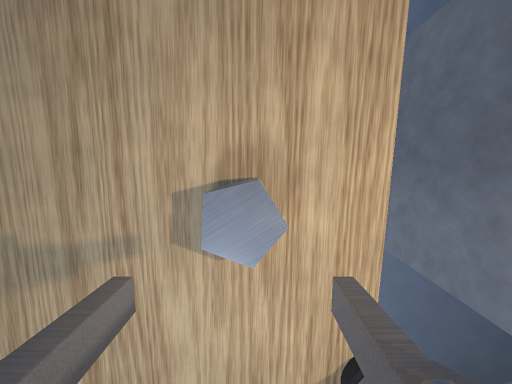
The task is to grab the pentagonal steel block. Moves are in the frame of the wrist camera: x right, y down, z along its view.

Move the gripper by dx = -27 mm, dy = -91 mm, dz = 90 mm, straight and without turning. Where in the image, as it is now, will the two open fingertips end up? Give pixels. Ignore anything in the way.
(162, 137) and (263, 137)

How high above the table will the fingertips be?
37 mm

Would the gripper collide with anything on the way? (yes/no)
no

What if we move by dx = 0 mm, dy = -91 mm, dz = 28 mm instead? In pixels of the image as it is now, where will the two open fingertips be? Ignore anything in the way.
(162, 110) and (314, 110)

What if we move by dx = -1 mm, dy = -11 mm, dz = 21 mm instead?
(154, 254) and (315, 254)

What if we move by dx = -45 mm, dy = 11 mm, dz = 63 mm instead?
(120, 268) and (238, 268)

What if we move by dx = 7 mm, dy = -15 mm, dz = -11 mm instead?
(137, 268) and (361, 268)

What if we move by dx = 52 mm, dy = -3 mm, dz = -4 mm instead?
(254, 290) and (459, 290)

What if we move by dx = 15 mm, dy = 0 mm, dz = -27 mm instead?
(133, 335) and (410, 335)

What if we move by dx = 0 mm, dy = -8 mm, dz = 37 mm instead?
(168, 252) and (310, 252)

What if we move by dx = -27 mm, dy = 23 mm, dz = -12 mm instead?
(47, 370) and (273, 370)
